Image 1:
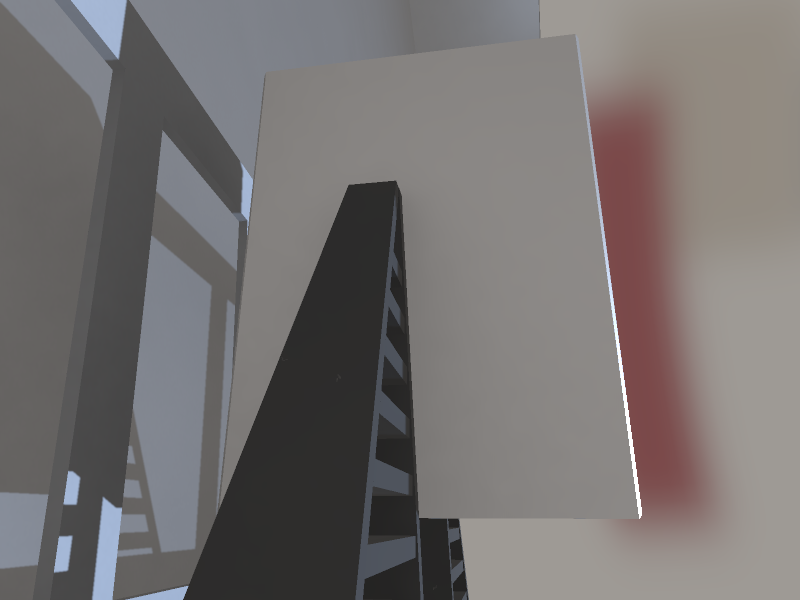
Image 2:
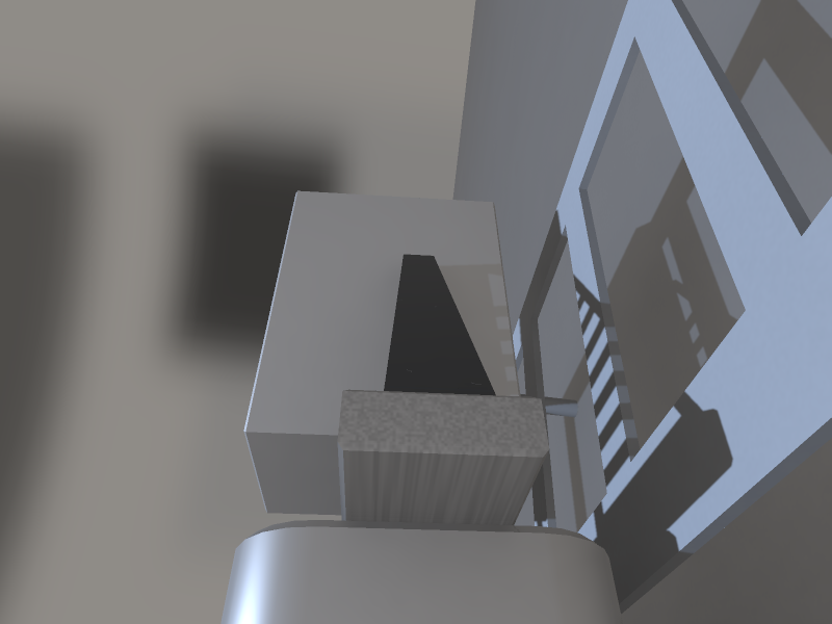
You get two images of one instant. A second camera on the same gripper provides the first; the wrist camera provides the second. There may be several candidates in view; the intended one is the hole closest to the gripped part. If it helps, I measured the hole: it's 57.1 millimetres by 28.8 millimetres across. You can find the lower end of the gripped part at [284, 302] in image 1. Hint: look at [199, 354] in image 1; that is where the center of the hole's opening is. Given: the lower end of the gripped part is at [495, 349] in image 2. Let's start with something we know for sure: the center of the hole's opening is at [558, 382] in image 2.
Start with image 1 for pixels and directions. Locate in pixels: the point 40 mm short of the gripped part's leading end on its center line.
[583, 285]
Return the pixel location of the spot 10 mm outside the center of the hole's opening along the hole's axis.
[270, 347]
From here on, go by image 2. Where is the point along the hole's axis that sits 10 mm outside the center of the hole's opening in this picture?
[505, 376]
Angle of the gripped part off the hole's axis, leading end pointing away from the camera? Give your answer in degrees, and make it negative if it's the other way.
1
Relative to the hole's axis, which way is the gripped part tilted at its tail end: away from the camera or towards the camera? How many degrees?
Towards, 1°
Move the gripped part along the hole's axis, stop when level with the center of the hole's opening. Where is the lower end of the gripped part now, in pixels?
[555, 356]
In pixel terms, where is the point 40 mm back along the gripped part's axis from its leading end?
[285, 340]
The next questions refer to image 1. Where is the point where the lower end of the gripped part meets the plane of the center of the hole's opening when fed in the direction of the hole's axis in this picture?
[202, 311]
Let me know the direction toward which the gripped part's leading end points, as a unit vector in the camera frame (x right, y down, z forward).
[-0.99, 0.06, 0.16]
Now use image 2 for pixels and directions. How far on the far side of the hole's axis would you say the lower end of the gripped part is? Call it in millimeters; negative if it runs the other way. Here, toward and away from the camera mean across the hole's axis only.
4
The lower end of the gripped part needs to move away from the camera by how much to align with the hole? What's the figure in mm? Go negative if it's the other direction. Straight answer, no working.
-4
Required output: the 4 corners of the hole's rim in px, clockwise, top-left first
[565, 224], [607, 493], [551, 567], [530, 318]
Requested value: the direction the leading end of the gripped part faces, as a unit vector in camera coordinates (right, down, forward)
[1.00, 0.05, 0.05]
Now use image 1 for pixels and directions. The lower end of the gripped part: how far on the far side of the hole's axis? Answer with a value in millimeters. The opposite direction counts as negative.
2
